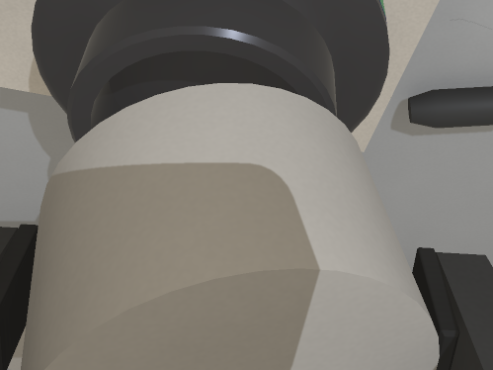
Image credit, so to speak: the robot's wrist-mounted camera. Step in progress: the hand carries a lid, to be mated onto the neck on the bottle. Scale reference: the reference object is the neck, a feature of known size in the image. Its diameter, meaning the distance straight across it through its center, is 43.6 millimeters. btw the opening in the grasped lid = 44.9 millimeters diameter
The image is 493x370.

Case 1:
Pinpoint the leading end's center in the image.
(211, 209)

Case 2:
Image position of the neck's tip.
(203, 133)

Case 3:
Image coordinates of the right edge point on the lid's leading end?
(361, 201)

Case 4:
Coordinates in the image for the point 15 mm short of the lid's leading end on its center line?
(224, 296)

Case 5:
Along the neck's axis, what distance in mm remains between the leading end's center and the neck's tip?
13 mm

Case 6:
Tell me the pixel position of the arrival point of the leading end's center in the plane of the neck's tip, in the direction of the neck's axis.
(219, 144)

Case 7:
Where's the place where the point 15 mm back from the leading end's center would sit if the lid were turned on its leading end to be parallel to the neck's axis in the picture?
(200, 305)

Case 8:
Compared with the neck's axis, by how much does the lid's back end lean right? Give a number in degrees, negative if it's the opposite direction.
11

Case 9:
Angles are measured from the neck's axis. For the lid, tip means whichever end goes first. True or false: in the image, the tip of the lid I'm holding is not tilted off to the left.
False

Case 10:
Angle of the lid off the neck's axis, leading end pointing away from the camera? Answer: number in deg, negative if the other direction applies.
7
